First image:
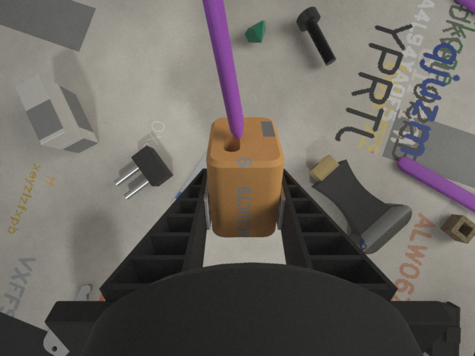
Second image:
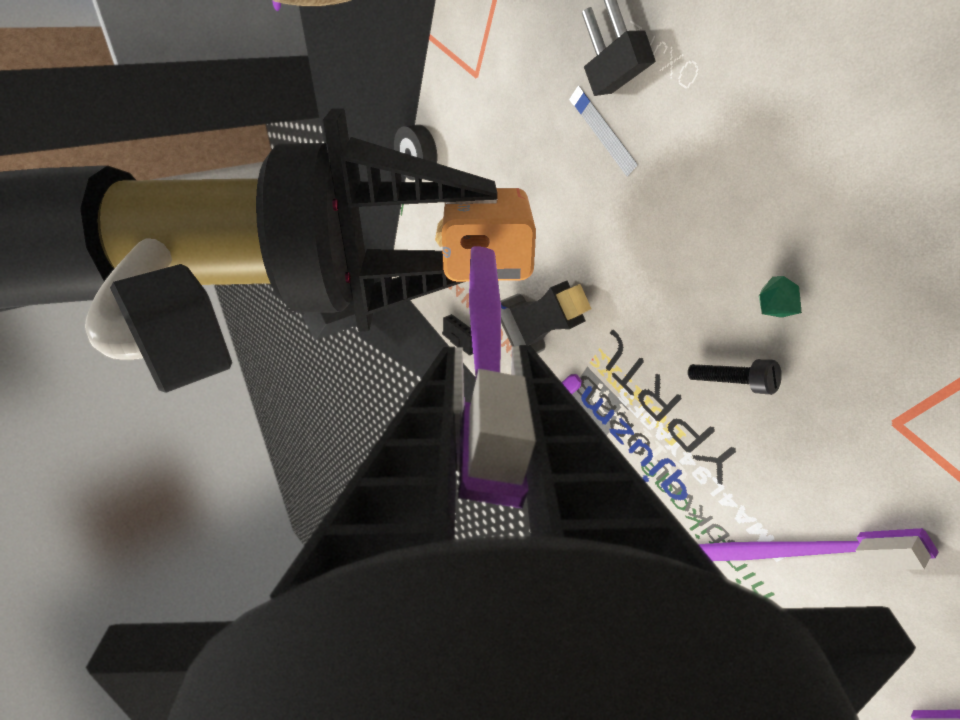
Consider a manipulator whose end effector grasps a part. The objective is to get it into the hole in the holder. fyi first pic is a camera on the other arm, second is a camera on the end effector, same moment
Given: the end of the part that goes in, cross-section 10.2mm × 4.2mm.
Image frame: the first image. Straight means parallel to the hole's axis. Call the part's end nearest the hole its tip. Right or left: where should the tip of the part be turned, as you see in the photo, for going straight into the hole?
left

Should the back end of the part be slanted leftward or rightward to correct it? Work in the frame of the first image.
It should be slanted rightward.

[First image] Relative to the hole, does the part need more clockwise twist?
No.

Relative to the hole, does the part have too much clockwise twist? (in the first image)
Yes.

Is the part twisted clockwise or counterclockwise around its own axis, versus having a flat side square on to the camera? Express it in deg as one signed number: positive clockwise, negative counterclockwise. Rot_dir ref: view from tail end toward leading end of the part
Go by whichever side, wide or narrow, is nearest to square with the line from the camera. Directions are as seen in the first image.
17

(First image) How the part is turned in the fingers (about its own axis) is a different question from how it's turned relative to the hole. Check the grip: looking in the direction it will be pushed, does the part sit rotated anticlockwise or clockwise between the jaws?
It sits rotated clockwise between the jaws.

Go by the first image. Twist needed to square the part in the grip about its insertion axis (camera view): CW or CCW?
CCW

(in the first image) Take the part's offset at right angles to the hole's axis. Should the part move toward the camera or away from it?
toward

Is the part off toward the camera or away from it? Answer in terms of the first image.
away

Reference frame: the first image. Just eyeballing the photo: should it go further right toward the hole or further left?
It should go further left.

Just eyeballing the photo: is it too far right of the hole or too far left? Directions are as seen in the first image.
It's too far right.

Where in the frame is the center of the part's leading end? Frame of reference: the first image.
[239, 135]

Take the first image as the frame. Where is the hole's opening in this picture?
[231, 143]

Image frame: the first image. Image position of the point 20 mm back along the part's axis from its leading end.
[229, 84]

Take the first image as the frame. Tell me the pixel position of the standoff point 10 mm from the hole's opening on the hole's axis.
[231, 119]

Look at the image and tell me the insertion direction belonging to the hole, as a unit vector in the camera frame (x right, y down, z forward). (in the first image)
[0.00, 0.80, 0.61]

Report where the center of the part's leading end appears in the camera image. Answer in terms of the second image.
[482, 250]

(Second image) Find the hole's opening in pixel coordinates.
[475, 242]

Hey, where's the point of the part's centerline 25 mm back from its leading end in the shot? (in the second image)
[483, 267]

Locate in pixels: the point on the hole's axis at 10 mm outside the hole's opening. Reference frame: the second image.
[475, 252]

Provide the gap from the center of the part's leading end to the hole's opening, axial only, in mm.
2

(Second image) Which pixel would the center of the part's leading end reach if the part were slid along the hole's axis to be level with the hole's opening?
[482, 248]

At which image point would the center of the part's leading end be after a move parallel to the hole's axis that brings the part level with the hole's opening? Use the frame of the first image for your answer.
[239, 139]
